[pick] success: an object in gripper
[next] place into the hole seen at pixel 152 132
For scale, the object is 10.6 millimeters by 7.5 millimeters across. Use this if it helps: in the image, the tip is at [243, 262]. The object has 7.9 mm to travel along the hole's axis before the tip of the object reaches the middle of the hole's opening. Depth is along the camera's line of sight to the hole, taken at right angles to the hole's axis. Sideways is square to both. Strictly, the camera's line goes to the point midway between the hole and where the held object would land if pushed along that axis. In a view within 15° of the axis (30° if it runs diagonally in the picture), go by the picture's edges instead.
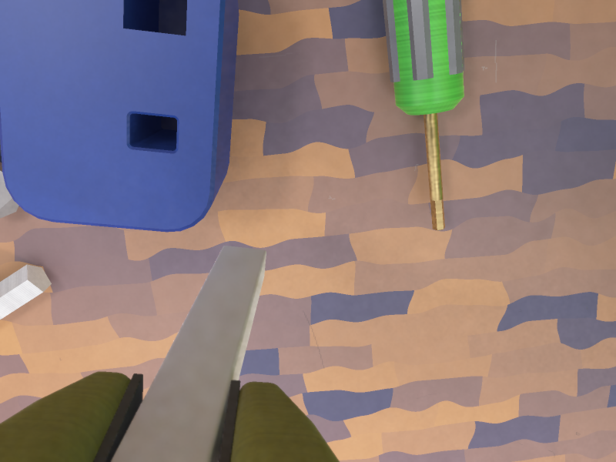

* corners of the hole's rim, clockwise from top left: [129, 113], [176, 118], [175, 151], [129, 146]
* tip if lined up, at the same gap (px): [144, 137]
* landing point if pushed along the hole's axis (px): [245, 250]
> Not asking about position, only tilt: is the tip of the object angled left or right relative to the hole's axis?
right
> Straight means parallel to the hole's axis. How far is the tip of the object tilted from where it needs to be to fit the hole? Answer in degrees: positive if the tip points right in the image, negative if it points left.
+4°
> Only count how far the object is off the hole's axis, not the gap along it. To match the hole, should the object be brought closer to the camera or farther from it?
Closer
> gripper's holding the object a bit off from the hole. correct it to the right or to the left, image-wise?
to the left
